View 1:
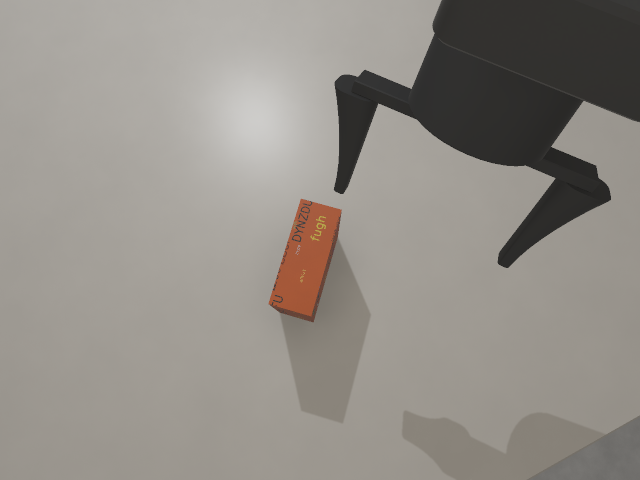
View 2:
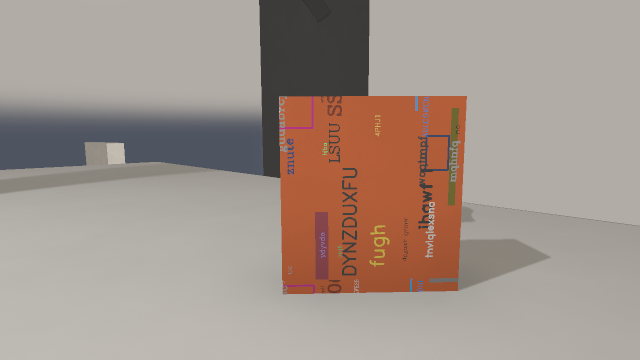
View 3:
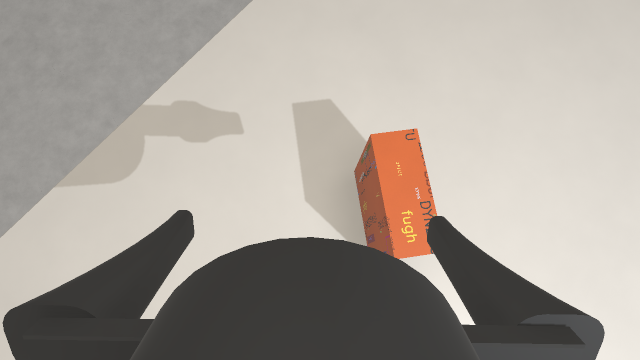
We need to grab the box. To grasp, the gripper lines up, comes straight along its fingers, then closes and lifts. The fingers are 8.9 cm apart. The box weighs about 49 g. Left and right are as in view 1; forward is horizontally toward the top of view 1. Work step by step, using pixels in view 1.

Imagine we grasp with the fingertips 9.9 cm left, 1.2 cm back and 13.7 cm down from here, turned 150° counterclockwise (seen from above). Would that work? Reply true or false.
Open fingertips: [238, 238] and [297, 325]
Their height above the table: 1.7 cm
Way in: clear.
The fingers overlap it by 2.0 cm from their tips.
They only catch its edge, so the first finger pushes it aside.
Answer: false
